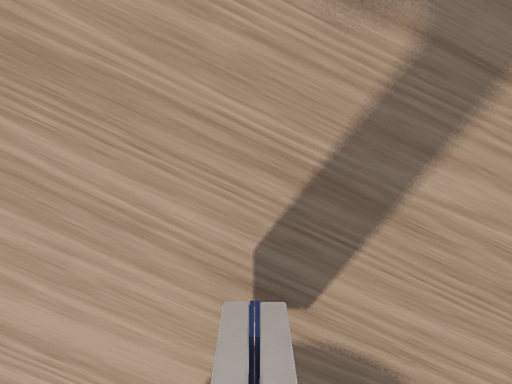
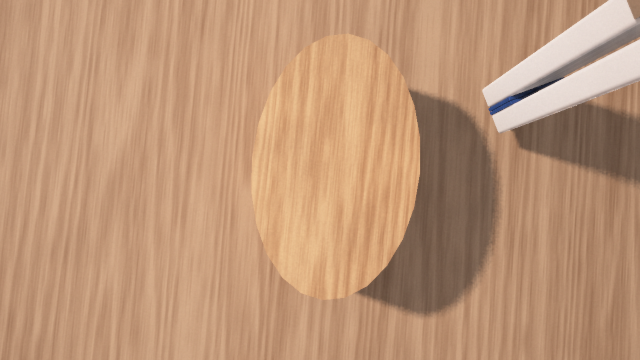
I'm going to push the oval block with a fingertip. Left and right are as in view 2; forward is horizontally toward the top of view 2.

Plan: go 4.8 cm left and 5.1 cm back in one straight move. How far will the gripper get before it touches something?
About 4.7 cm
